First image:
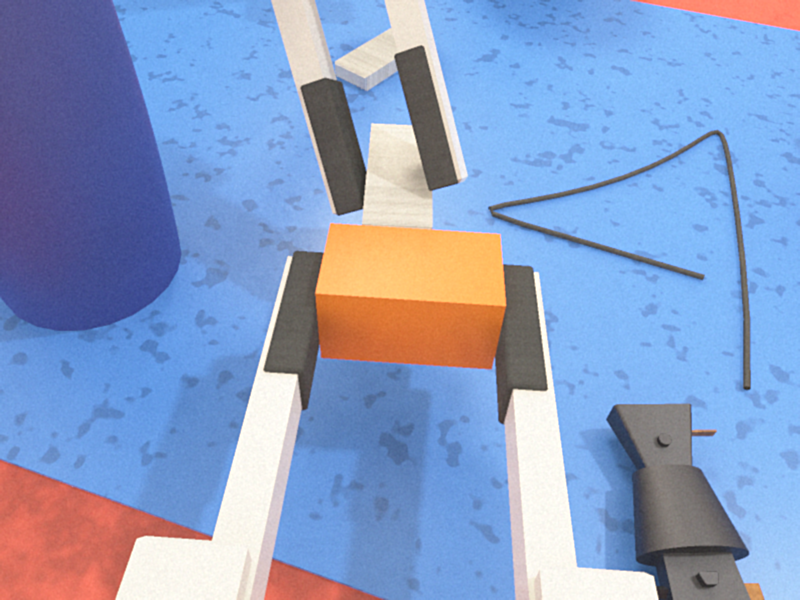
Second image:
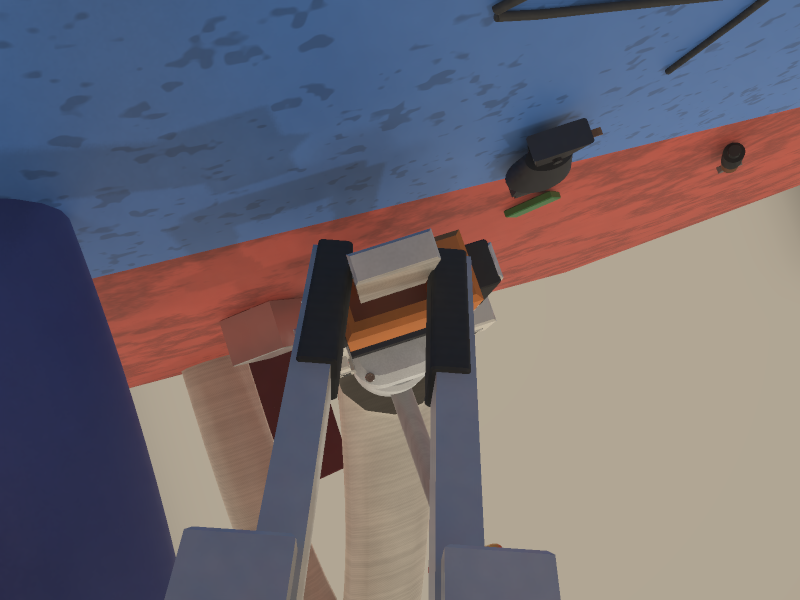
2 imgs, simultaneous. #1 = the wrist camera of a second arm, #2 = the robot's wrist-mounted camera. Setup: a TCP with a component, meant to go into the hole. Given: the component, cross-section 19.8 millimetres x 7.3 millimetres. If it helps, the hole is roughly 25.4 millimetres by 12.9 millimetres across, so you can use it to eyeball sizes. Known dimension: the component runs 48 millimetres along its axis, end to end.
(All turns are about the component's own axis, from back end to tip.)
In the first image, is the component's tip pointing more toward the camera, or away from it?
toward

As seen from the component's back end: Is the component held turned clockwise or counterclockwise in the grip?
counterclockwise
